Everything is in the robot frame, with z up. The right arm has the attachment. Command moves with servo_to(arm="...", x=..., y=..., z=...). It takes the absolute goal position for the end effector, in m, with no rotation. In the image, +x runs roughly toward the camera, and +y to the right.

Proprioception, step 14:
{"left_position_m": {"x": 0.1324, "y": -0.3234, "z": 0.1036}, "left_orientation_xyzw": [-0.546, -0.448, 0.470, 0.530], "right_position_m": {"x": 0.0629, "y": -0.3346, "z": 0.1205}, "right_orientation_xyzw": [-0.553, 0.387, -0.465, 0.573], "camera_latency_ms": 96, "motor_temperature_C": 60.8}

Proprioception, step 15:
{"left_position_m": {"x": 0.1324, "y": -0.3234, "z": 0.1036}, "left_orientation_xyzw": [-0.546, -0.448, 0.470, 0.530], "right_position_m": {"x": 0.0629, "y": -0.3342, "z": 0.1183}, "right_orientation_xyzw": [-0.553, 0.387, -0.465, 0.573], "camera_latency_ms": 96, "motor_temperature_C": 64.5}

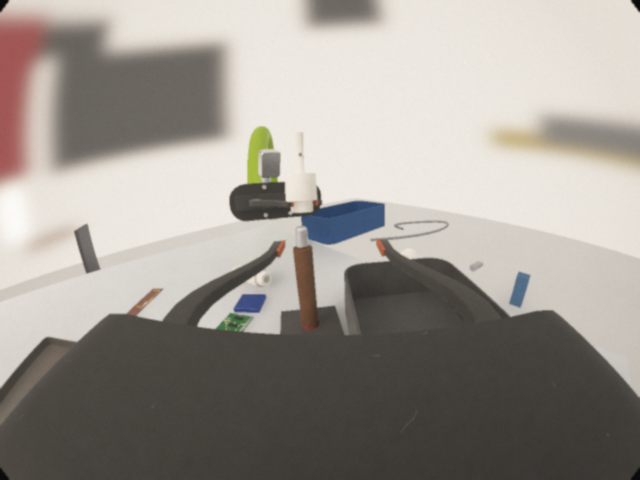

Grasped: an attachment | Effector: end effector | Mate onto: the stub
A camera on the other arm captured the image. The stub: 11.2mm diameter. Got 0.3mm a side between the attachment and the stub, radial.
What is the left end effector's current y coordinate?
-0.3234
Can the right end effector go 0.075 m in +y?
servo_to(arm="right", x=0.0629, y=-0.2592, z=0.1183)
